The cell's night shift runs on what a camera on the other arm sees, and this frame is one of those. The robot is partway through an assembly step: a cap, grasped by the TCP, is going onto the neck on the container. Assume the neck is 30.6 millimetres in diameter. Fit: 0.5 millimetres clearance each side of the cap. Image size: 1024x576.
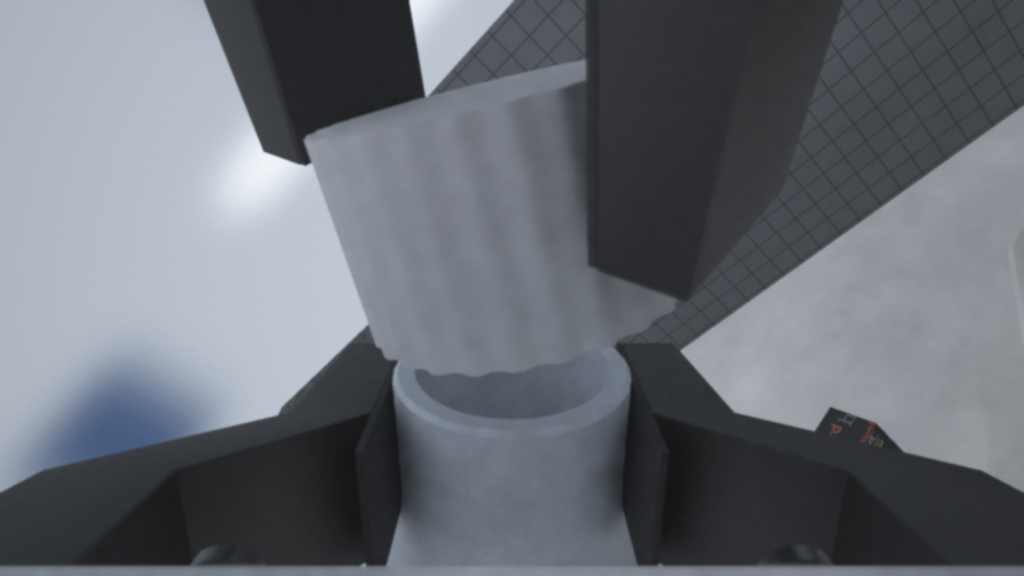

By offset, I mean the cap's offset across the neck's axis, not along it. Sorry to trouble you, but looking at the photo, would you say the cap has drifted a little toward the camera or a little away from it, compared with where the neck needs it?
toward
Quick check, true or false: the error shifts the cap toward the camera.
True
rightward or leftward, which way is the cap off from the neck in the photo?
rightward
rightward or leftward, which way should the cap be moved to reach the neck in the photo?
leftward
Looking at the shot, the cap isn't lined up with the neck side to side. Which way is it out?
Right
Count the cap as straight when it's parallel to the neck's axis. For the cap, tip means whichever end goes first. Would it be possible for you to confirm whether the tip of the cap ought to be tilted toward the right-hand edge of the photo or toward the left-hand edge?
It ought to be tilted toward the left-hand edge.
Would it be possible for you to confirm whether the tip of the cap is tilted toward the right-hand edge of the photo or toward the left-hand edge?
It is tilted toward the right-hand edge.
